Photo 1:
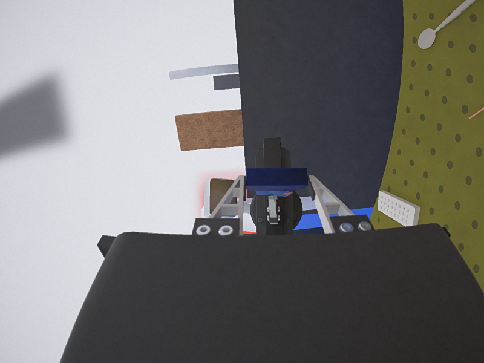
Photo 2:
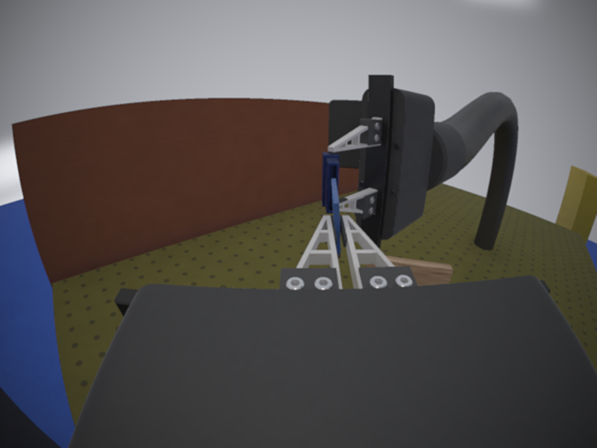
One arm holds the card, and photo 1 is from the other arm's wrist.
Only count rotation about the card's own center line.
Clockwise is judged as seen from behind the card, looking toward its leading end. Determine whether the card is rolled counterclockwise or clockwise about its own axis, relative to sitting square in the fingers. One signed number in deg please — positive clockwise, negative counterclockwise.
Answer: -5

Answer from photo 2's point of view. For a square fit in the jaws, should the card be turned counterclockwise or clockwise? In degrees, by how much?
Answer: clockwise, 5 degrees

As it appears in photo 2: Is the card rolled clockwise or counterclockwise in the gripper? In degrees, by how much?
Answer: counterclockwise, 5 degrees
